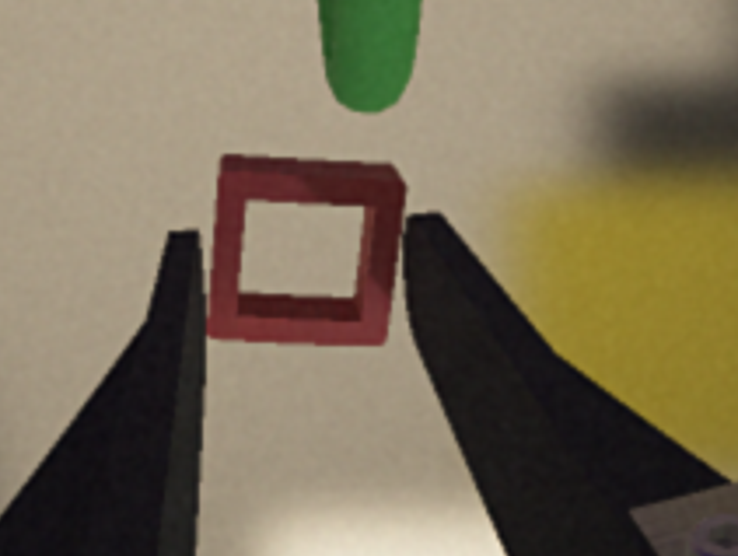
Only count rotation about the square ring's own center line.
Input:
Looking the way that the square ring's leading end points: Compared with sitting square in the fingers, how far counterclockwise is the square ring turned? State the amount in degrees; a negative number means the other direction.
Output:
-8

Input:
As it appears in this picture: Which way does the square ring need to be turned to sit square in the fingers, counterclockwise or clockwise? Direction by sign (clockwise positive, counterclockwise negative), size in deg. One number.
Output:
-8

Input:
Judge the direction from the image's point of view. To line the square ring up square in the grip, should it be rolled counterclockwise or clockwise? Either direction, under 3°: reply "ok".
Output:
counterclockwise
